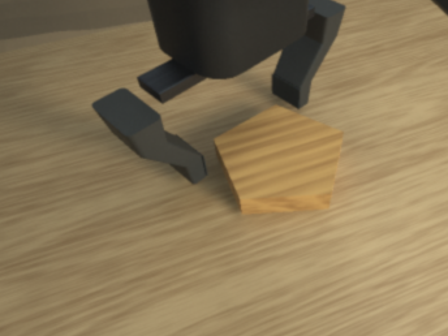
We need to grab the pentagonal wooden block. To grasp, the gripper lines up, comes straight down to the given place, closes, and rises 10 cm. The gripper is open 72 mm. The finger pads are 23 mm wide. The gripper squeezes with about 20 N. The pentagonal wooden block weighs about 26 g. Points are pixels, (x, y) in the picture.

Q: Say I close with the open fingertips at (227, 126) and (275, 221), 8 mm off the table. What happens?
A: It's held firmly, and lifts cleanly.
